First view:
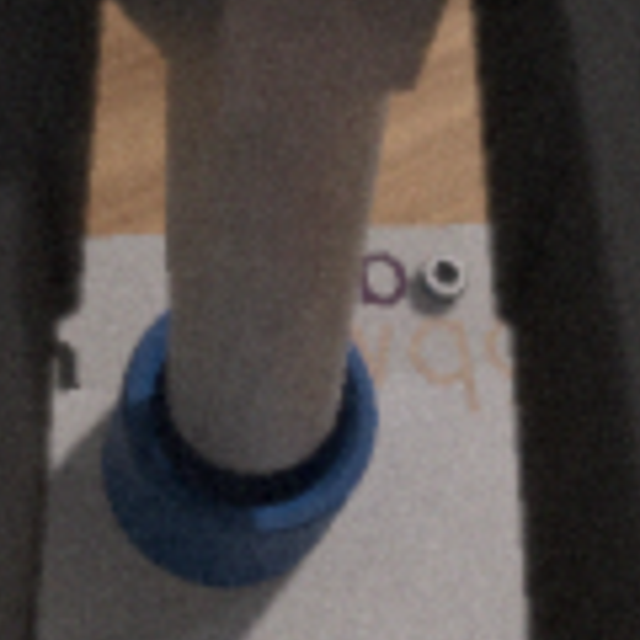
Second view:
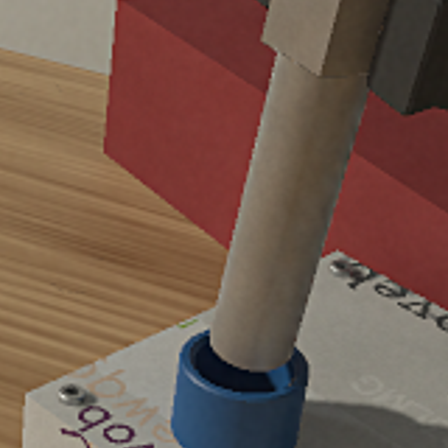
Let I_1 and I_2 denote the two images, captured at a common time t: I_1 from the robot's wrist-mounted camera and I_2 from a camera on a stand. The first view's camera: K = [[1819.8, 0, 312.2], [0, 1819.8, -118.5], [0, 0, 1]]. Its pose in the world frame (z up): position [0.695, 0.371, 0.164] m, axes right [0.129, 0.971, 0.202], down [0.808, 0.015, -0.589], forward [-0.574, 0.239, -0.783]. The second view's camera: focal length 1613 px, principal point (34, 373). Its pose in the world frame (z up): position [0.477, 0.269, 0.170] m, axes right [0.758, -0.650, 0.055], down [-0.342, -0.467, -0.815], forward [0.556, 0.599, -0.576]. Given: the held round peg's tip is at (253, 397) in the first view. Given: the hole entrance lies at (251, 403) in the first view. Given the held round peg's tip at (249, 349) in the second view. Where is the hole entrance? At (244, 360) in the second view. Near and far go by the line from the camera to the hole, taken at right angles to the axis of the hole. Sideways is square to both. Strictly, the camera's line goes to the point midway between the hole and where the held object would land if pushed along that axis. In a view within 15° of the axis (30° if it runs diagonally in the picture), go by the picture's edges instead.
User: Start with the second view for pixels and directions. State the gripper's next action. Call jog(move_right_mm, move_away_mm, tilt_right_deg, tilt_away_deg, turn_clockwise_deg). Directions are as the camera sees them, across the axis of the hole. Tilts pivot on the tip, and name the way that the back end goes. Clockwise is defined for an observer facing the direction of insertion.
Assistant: jog(-0.4, 0.0, -4, 7, 0)
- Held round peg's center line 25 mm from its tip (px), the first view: (265, 245)
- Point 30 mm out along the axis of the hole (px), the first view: (331, 239)
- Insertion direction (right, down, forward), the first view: [-0.20, 0.59, 0.78]
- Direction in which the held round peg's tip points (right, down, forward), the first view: [-0.06, 0.63, 0.78]
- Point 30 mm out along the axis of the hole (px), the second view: (271, 194)
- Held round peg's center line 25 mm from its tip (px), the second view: (282, 225)
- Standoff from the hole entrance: 2.2 mm
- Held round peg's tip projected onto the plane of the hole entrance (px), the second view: (247, 361)
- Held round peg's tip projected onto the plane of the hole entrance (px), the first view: (248, 407)
